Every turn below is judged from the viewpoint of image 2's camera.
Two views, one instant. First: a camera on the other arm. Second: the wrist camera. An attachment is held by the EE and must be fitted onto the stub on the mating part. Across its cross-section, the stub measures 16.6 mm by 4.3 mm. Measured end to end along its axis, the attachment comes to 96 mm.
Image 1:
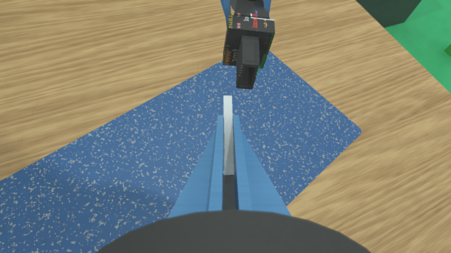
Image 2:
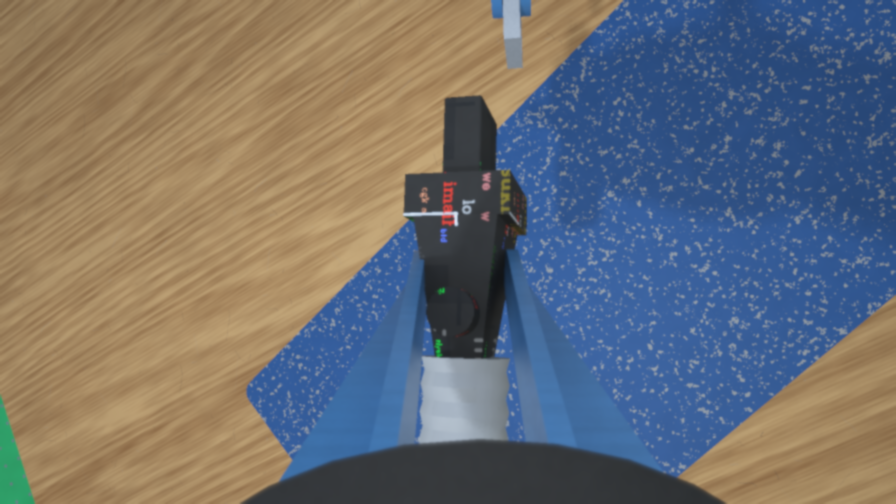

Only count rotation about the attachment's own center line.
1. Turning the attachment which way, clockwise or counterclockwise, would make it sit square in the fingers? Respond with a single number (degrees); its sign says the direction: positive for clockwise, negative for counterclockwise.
13
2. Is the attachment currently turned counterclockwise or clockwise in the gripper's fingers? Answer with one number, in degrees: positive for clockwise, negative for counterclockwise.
-13
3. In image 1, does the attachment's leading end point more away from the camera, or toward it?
toward
